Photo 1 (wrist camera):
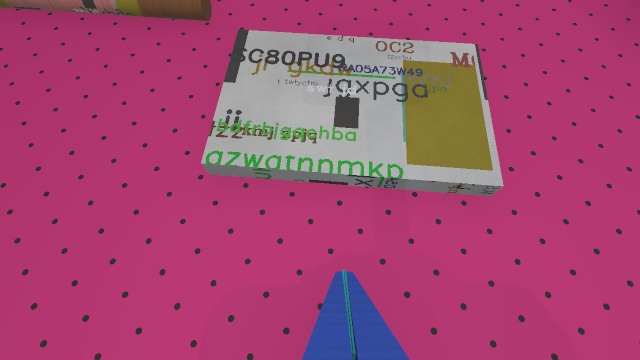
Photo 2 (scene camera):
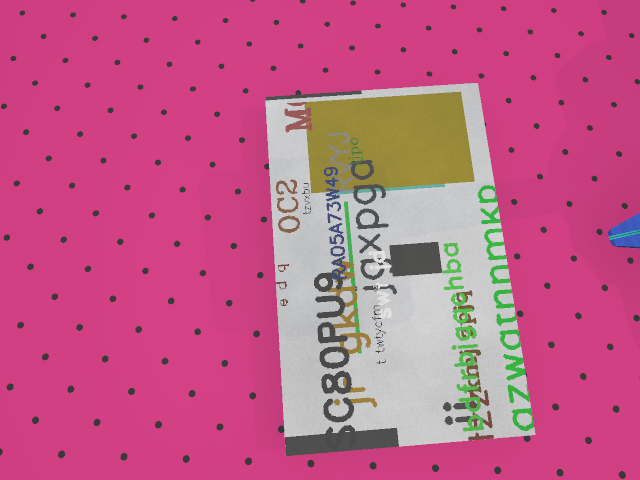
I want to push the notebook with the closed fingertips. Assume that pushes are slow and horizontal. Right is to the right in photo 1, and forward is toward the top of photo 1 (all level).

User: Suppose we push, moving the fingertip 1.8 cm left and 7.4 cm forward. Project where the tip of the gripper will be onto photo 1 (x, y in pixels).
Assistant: (304, 130)

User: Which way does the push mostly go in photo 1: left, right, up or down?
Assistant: up

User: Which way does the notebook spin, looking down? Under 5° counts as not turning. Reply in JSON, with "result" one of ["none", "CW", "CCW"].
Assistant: {"result": "CW"}

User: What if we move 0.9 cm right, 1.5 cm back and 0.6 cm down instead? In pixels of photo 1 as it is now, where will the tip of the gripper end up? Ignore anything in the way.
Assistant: (365, 320)

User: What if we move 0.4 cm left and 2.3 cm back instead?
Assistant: (335, 343)

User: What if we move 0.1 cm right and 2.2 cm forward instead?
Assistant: (344, 228)
